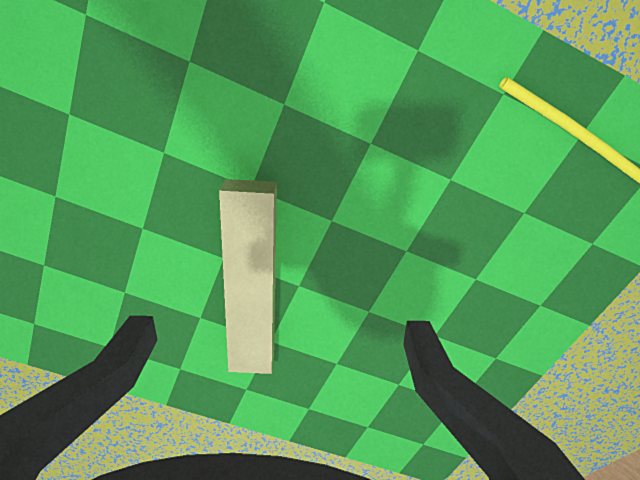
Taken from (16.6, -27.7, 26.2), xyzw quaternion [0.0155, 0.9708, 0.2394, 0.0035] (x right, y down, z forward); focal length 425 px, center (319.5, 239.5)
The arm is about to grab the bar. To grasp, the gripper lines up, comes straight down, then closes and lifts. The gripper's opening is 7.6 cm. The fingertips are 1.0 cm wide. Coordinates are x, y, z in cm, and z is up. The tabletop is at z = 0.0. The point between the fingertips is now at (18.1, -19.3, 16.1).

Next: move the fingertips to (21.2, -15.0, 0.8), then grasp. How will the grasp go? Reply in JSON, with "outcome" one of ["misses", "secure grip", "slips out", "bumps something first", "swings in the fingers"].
{"outcome": "secure grip"}
